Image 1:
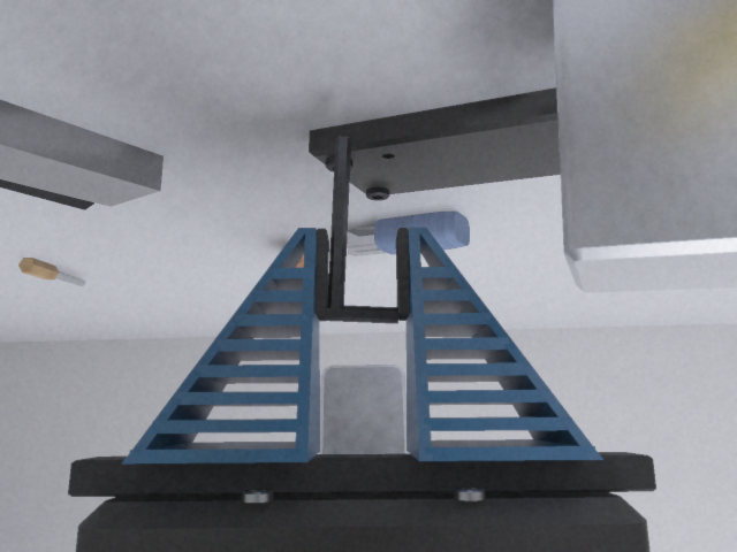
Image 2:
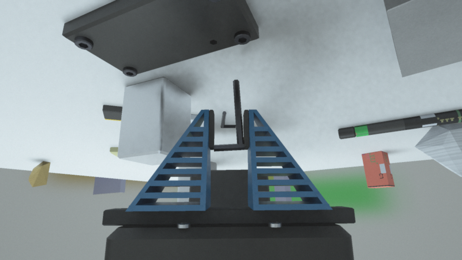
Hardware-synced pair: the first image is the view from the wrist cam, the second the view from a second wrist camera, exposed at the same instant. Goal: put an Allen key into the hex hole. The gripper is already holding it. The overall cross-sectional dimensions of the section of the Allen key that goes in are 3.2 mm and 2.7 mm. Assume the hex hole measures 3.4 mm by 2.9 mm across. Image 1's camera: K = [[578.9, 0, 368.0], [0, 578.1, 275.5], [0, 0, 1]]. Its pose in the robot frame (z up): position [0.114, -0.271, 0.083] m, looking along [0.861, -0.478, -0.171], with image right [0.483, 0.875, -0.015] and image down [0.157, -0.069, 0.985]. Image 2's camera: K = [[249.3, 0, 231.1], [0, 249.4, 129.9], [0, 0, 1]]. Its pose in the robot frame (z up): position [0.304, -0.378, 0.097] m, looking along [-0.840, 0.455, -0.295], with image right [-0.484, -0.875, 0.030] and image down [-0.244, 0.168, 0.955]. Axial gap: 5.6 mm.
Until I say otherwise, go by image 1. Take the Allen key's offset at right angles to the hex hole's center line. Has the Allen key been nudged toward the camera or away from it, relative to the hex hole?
Toward it

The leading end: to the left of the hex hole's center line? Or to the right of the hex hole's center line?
left

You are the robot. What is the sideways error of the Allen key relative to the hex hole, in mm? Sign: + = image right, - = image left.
-10 mm

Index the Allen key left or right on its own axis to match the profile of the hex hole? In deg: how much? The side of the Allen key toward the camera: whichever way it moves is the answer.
Can't tell exactly from this view: probably between 54 degrees left and 20 degrees left. I'd look again from closer, or from another side.

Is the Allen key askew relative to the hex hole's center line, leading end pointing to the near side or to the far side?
near side

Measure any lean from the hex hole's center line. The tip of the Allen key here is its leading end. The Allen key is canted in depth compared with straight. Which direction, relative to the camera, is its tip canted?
Toward the camera

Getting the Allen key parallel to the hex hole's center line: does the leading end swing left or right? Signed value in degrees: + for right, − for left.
-1
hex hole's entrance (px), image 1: x=388, y=156
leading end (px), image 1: x=343, y=138
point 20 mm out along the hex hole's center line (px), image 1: x=387, y=238
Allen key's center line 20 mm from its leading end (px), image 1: x=338, y=238
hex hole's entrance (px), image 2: x=213, y=42
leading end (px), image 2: x=235, y=80
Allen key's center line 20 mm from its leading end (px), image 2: x=238, y=117
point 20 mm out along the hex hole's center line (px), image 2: x=213, y=85
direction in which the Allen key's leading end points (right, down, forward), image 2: [-0.06, -0.93, 0.36]
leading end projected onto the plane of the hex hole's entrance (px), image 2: x=235, y=70
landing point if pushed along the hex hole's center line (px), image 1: x=344, y=111
